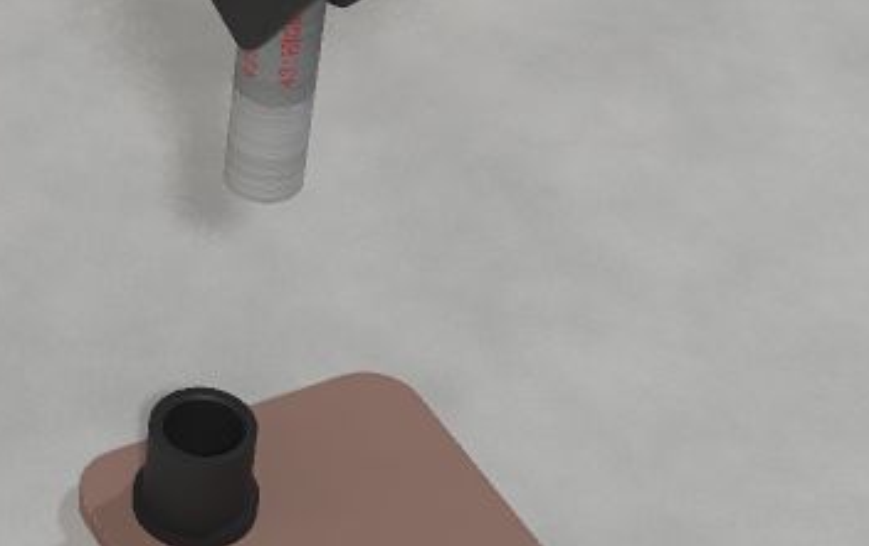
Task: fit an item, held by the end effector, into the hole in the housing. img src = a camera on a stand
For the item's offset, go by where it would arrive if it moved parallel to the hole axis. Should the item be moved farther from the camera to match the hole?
Yes

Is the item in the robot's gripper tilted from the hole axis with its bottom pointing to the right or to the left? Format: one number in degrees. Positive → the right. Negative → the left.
0

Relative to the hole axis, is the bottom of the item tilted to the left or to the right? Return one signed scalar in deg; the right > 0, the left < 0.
0

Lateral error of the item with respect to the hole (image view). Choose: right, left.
Right

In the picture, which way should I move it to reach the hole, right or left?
left
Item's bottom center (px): [263, 179]
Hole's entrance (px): [203, 425]
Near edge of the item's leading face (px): [260, 204]
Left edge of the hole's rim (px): [163, 420]
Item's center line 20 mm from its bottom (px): [273, 90]
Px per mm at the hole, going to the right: 5.1
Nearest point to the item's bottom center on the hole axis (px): [232, 151]
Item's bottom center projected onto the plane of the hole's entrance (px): [231, 452]
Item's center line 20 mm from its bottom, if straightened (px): [273, 90]
